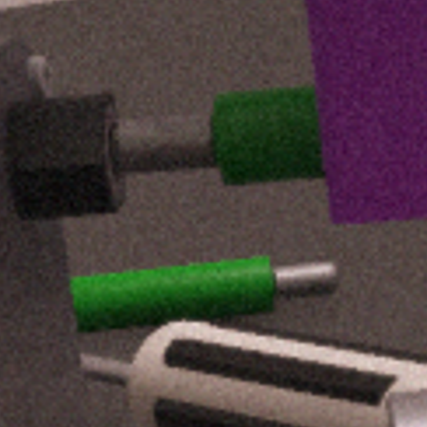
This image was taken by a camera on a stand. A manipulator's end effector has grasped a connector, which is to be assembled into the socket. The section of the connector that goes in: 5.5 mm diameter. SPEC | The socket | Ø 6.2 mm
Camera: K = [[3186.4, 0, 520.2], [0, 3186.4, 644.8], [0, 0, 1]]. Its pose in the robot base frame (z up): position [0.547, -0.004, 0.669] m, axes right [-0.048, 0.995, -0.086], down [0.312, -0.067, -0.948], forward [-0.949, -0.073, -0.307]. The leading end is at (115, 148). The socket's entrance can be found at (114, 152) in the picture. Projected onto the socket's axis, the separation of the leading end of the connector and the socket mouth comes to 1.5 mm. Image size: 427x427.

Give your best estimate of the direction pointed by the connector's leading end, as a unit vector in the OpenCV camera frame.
[-1.00, 0.07, 0.07]
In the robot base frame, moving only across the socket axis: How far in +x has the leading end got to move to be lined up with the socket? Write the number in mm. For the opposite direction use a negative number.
-7
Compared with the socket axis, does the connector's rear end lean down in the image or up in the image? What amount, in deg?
0°
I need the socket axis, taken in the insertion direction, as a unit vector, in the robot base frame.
[0.00, -1.00, 0.00]
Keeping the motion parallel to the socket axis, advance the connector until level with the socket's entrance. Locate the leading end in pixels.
(101, 149)
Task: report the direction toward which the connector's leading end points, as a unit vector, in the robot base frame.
[0.00, -1.00, 0.00]
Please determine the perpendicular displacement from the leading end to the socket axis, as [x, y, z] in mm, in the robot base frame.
[-6.8, 0.0, -1.5]
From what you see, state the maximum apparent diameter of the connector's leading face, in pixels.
38
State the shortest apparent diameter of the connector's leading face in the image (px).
7
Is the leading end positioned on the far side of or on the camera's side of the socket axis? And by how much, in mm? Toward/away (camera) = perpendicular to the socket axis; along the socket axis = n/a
7 mm to the camera's side
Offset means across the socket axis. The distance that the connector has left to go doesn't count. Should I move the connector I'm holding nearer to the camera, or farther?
I should move it farther.
